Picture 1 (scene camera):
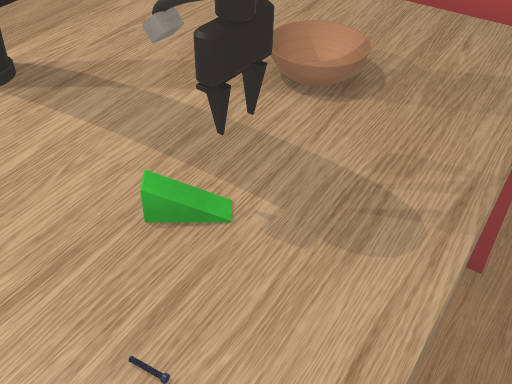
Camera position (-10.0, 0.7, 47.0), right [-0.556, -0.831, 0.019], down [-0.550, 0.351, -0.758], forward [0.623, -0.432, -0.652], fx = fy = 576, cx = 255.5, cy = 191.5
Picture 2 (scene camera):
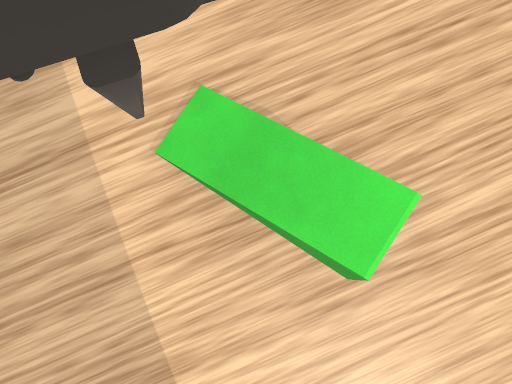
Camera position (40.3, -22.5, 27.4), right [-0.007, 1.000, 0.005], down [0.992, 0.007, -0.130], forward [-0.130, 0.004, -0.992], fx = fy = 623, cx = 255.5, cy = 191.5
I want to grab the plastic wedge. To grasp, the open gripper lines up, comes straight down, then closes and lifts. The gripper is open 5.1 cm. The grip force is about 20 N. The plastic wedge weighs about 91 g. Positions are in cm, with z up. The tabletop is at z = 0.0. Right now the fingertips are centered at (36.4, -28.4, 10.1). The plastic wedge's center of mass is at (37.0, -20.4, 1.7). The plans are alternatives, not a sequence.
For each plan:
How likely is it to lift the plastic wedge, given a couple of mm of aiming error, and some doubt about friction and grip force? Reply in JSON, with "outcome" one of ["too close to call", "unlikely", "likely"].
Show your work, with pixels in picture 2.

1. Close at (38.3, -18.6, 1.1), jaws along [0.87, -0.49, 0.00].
Open fingertips: (316, 280) and (374, 175)
Their height above the table: 1.1 cm
Way in: clear.
The fingers overlap it by 3.5 cm from their tips.
Width at the pads: 3.7 cm
Once gripped, the pads press on it head-on.
Weight: about 91 g
Center of mass: (304, 194), 2.2 cm horizontally from the middle of where it's gripped
The pads can hold that.
Answer: {"outcome": "likely"}

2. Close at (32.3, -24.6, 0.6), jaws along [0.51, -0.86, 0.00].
Open fingertips: (157, 121) and (256, 65)
Their height above the table: 0.6 cm
Way in: clear.
The fingers overlap it by 0.2 cm from their tips.
They meet a corner or a slope.
That's too steep for friction to hold.
Answer: {"outcome": "unlikely"}

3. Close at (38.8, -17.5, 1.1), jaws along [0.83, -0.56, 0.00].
Open fingertips: (337, 289) and (404, 190)
Their height above the table: 1.1 cm
Way in: clear.
The fingers overlap it by 3.8 cm from their tips.
Width at the pads: 3.6 cm
Once gripped, the pads press on it head-on.
Weight: about 91 g
Center of mass: (304, 194), 3.5 cm horizontally from the middle of where it's gripped
The pads can hold that.
Answer: {"outcome": "likely"}

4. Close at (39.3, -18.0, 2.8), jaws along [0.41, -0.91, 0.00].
Open fingertips: (307, 277) and (425, 225)
Their height above the table: 2.8 cm
Way in: clear.
The fingers overlap it by 2.1 cm from their tips.
They meet a corner or a slope.
That's too steep for friction to hold.
Answer: {"outcome": "unlikely"}

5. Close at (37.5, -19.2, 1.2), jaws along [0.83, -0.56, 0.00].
Open fingertips: (298, 258) and (365, 160)
Their height above the table: 1.2 cm
Way in: clear.
The fingers overlap it by 3.0 cm from their tips.
Width at the pads: 3.7 cm
Once gripped, the pads press on it head-on.
Weight: about 91 g
Center of mass: (304, 194), 1.3 cm horizontally from the middle of where it's gripped
The pads can hold that.
Answer: {"outcome": "likely"}

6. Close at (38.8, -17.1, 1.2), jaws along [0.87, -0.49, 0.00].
Open fingertips: (352, 291) and (409, 186)
Their height above the table: 1.2 cm
Way in: clear.
The fingers overlap it by 3.8 cm from their tips.
Width at the pads: 3.6 cm
Once gripped, the pads press on it head-on.
Weight: about 91 g
Center of mass: (304, 194), 3.6 cm horizontally from the middle of where it's gripped
The pads can hold that.
Answer: {"outcome": "likely"}

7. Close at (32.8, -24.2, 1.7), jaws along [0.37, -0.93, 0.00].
Open fingertips: (159, 116) and (271, 74)
Their height above the table: 1.7 cm
Way in: clear.
Between the pads: nothing. They close 0.5 cm short of it.
Answer: {"outcome": "unlikely"}

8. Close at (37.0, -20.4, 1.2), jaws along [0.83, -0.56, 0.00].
Open fingertips: (269, 245) and (336, 147)
Their height above the table: 1.2 cm
Way in: clear.
The fingers overlap it by 2.3 cm from their tips.
Width at the pads: 3.6 cm
Once gripped, the pads press on it head-on.
Weight: about 91 g
Center of mass: (304, 194), 0.1 cm horizontally from the middle of where it's gripped
The pads can hold that.
Answer: {"outcome": "likely"}
